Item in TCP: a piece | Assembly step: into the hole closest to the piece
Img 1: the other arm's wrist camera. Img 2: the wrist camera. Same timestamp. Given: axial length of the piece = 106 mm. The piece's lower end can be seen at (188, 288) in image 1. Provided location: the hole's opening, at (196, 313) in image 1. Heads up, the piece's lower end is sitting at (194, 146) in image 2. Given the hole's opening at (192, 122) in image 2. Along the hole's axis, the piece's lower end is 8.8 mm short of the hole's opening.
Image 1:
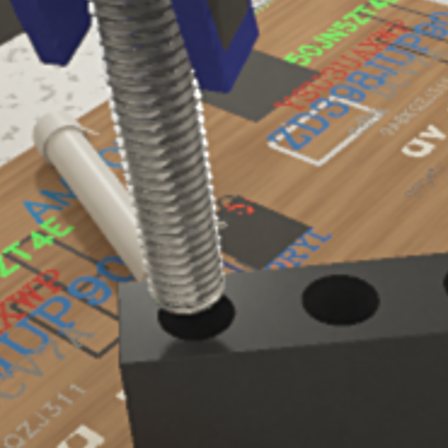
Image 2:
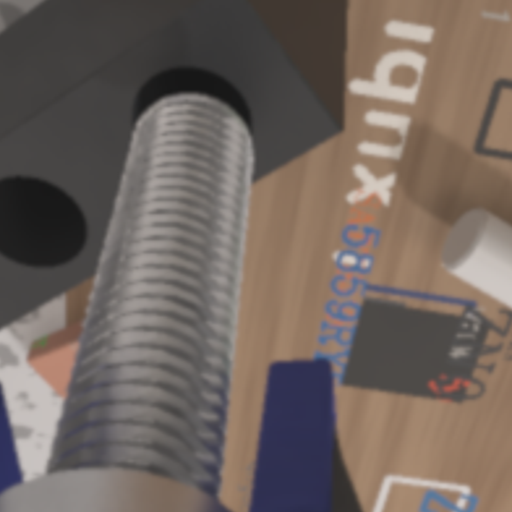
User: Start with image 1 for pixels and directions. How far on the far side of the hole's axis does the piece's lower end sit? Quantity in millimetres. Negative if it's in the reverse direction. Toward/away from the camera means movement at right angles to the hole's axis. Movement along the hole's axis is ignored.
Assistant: 0
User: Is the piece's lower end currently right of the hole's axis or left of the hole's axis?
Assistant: Left
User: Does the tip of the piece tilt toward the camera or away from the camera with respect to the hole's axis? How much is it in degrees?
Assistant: 1.0° away
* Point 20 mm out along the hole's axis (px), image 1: (191, 255)
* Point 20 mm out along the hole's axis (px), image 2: (177, 187)
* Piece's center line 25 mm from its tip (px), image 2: (179, 228)
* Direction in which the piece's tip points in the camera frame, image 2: [0.00, -0.66, 0.75]
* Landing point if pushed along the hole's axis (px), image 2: (200, 119)
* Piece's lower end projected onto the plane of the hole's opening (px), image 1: (190, 313)
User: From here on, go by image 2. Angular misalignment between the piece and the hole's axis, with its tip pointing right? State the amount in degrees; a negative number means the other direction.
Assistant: -1.3
